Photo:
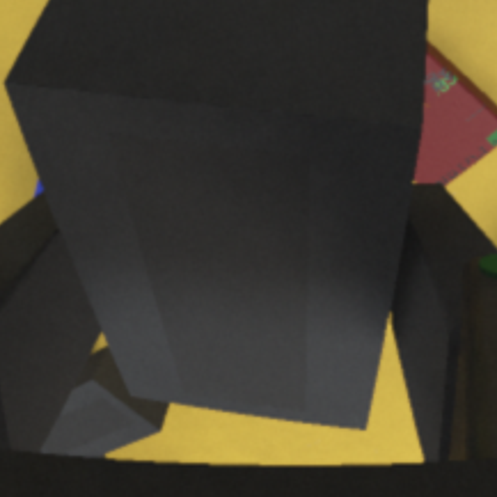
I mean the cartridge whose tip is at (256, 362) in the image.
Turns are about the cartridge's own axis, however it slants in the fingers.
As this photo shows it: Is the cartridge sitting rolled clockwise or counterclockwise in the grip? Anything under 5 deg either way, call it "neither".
Clockwise
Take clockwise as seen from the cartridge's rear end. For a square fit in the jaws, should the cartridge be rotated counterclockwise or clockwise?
Counterclockwise
